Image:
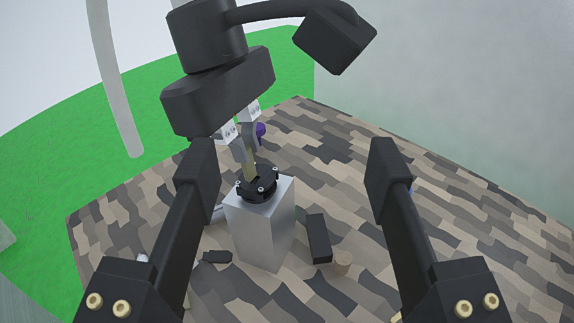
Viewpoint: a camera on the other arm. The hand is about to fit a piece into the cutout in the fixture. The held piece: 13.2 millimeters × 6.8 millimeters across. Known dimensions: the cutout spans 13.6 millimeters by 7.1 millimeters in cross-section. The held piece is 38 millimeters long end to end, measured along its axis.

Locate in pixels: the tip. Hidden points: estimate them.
[251, 177]
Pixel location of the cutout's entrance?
[254, 179]
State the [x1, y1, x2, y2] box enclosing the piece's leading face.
[244, 172, 257, 182]
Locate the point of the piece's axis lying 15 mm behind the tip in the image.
[248, 167]
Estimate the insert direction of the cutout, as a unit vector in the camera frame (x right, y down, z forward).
[0.03, 0.78, 0.63]
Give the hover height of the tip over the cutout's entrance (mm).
7.0 mm
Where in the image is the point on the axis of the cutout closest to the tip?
[254, 174]
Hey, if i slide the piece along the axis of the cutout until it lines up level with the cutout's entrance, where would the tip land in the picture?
[251, 182]
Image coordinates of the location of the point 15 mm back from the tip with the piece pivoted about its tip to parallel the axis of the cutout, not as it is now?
[249, 166]
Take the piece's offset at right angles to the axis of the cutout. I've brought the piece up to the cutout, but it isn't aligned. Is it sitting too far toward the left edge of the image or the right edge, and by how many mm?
The left edge, 3.6 mm
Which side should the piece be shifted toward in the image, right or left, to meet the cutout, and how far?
Right, 3.6 mm
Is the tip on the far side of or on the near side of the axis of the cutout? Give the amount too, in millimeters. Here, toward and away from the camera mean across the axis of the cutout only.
near side, 3.5 mm
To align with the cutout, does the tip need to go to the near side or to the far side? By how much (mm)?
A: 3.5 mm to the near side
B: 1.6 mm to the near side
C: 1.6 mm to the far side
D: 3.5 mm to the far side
D
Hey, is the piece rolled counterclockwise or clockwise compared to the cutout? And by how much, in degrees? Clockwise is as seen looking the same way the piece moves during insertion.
Unclear from this view: somewhere between 16° clockwise and 14° counterclockwise. A closer look or another angle would help.
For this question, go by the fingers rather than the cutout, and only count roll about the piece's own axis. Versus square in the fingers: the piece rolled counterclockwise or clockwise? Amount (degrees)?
Hard to tell from this view: probably between 13° clockwise and 17° counterclockwise. A closer look or another angle would help.
